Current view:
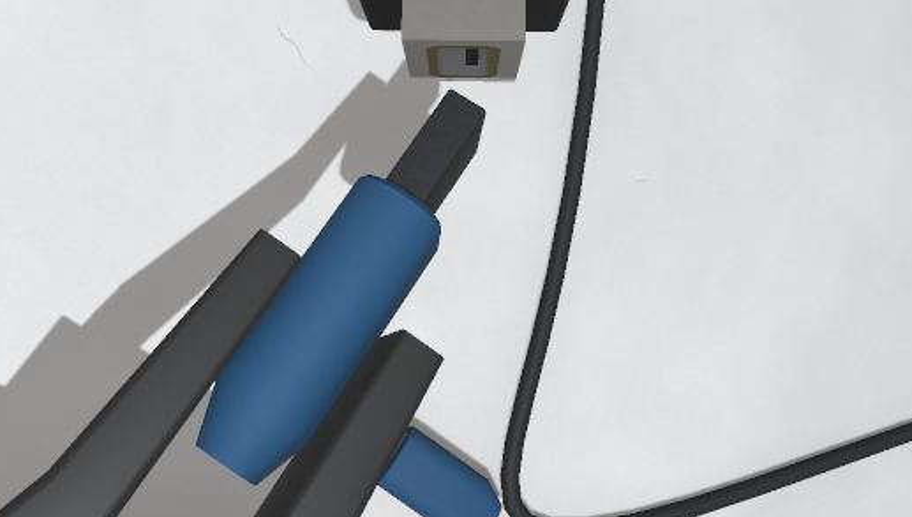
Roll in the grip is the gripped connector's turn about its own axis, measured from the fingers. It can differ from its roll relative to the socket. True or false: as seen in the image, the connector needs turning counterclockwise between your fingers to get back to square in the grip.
False
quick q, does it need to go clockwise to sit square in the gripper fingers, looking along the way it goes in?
yes
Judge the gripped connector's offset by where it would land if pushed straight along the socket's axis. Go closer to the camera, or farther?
Closer.
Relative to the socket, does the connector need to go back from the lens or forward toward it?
Forward toward the lens, 4 mm.
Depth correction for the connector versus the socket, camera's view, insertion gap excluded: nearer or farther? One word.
nearer
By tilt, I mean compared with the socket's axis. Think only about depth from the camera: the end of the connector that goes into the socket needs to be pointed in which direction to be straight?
Toward the camera
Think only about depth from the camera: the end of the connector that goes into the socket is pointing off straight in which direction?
Away from the camera
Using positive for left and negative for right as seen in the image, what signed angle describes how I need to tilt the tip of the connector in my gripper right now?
32°
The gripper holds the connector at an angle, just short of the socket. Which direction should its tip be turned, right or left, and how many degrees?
Left, 32 degrees
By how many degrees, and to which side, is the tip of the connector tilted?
32° to the right
